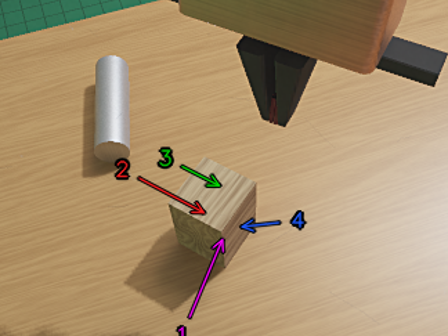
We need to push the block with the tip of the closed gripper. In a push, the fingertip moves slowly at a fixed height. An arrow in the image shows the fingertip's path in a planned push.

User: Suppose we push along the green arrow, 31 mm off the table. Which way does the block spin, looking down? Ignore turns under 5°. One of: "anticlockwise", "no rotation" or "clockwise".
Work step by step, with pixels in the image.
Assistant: The push goes from [181, 166] to [219, 185].
In the image, it goes mostly right.
The center of mass is at [215, 214]. Projected to the push's height, it's at [214, 209].
The push's line passes above the center of mass.
Pushing right, above the center of mass, turns it clockwise.
Answer: clockwise
